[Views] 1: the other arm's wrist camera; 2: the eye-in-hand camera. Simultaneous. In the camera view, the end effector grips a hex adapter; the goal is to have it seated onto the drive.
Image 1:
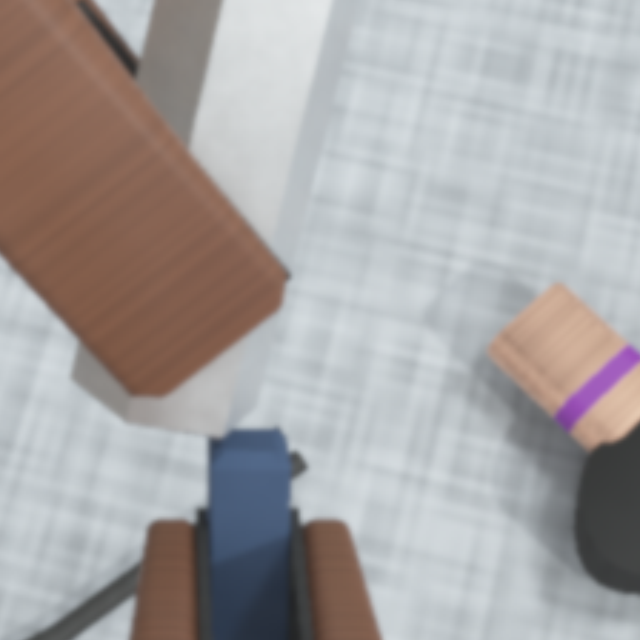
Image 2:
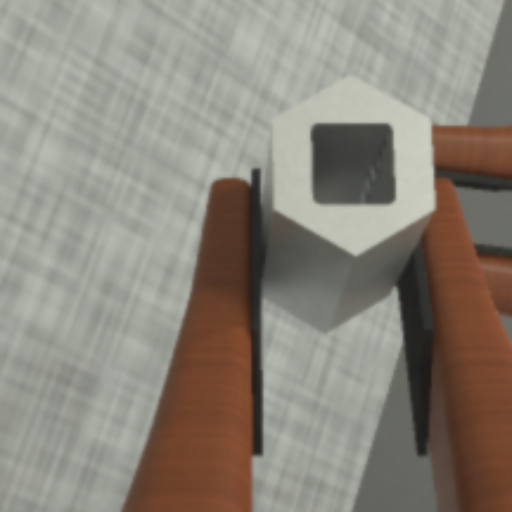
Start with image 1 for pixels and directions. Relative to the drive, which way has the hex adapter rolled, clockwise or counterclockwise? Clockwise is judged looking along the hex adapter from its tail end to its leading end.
Counterclockwise
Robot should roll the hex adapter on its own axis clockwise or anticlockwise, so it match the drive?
clockwise
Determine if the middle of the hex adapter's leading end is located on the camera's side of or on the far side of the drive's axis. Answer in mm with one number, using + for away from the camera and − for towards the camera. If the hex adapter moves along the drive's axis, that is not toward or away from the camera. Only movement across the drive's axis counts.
+0.1
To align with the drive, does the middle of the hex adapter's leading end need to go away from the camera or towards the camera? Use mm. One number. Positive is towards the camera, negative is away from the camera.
+0.1
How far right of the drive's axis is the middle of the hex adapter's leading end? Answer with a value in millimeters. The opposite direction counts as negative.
-6.7
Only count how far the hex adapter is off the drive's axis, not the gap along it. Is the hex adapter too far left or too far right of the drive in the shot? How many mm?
Left, 6.7 mm
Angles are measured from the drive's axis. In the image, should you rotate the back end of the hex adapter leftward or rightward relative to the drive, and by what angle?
Leftward, 12°
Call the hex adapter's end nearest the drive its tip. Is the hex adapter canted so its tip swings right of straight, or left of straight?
Left
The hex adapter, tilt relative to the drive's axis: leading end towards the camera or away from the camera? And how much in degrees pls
0 deg
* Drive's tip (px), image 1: (248, 439)
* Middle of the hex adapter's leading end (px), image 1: (163, 396)
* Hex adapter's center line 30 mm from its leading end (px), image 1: (250, 28)
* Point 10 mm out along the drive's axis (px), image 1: (249, 319)
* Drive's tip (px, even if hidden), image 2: (331, 193)
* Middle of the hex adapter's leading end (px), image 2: (323, 258)
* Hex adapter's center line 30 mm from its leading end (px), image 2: (346, 185)
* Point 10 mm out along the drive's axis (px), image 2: (335, 190)
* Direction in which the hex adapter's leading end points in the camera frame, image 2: [-0.02, 0.42, 0.91]
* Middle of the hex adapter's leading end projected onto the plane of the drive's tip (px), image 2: (322, 258)
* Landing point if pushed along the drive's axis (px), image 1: (163, 437)
